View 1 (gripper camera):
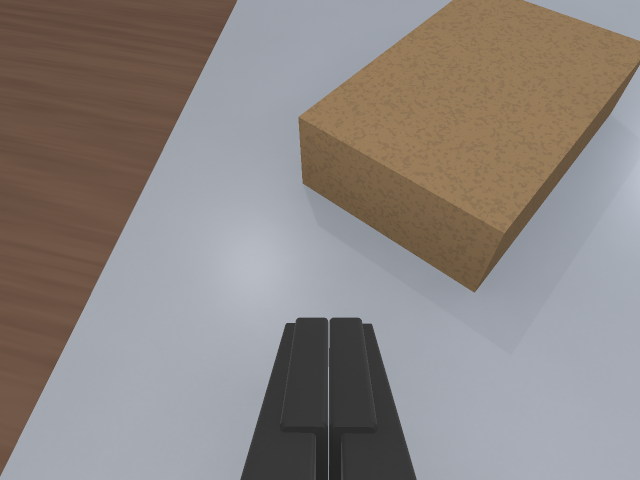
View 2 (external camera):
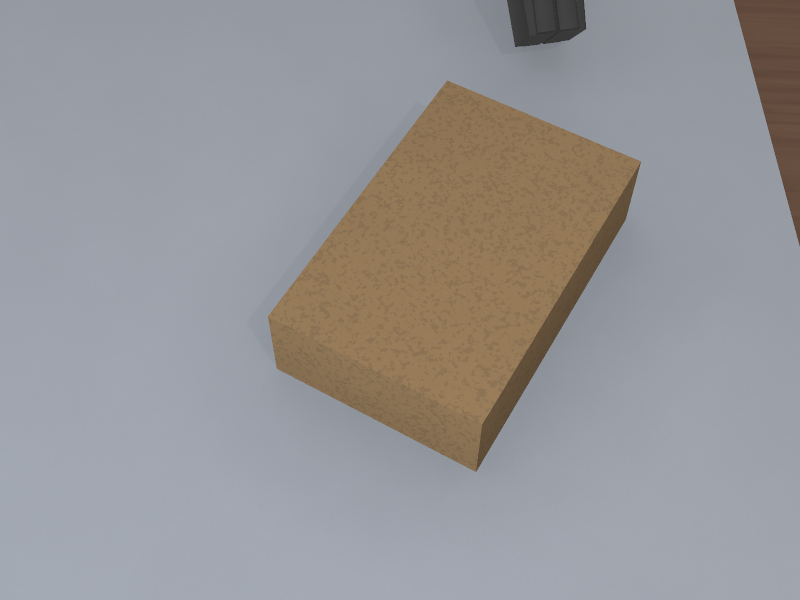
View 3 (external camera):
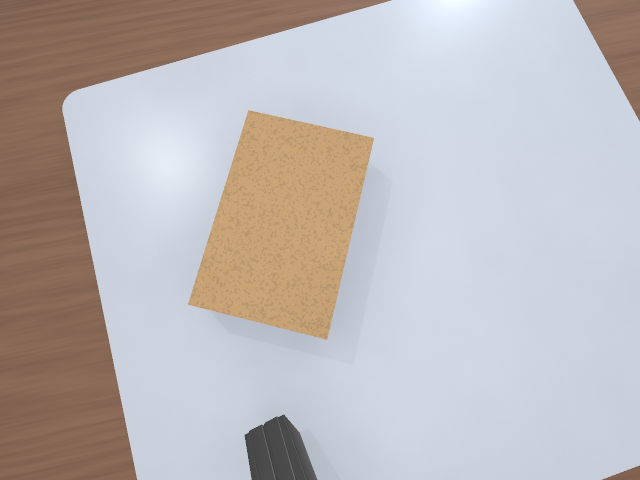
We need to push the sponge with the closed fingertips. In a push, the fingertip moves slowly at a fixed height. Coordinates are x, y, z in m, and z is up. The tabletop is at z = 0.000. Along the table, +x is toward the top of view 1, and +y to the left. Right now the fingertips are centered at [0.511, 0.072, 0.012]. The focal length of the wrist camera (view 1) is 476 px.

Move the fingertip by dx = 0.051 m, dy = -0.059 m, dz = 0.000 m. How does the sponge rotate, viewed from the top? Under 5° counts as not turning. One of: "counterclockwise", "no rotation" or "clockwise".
counterclockwise

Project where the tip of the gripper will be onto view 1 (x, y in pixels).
[544, 185]

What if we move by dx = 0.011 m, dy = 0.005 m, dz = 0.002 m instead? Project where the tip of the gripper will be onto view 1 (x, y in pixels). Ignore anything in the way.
[304, 316]

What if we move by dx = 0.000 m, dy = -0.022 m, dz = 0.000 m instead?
[433, 369]
